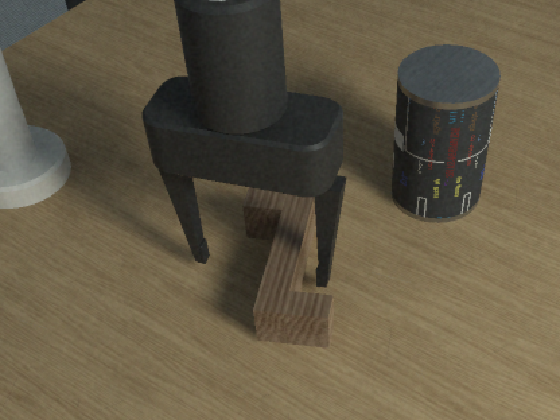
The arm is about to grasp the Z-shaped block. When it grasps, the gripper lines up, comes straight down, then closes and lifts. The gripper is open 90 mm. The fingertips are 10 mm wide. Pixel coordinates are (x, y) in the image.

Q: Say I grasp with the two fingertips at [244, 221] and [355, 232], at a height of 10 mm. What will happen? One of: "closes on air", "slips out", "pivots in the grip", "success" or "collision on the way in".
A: success
